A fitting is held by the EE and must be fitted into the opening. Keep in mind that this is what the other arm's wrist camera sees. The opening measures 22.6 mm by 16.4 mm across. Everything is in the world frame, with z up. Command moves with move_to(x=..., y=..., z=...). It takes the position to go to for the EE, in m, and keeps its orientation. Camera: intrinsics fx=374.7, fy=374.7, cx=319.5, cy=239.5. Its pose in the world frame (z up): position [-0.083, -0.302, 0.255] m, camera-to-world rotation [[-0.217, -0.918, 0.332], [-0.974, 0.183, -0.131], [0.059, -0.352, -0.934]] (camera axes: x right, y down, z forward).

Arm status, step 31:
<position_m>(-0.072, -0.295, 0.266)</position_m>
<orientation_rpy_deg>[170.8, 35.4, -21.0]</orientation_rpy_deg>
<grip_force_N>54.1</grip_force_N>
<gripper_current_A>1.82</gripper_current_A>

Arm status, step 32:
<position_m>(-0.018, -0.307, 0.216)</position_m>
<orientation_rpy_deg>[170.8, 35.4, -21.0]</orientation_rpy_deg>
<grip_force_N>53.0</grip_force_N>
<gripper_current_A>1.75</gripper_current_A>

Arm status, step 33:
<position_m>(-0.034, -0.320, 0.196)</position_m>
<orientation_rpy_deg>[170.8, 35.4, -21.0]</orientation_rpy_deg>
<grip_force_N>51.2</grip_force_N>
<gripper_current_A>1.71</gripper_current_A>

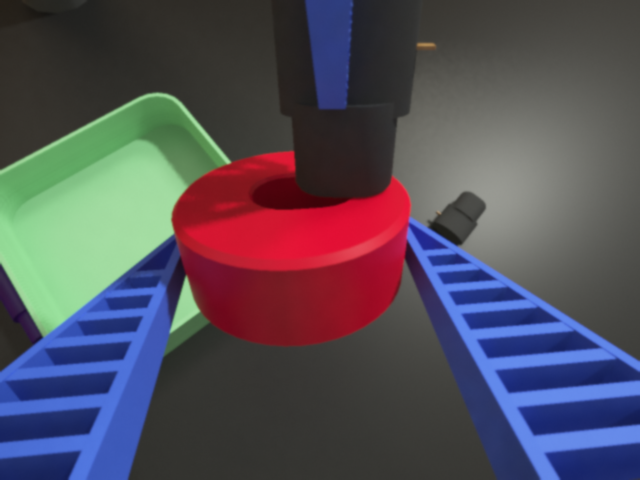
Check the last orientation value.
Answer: [170.8, 35.4, -21.0]
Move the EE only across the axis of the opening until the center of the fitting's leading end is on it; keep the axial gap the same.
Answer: move_to(x=-0.034, y=-0.311, z=0.197)
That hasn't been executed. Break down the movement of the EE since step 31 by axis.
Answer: (0.038, -0.025, -0.070)
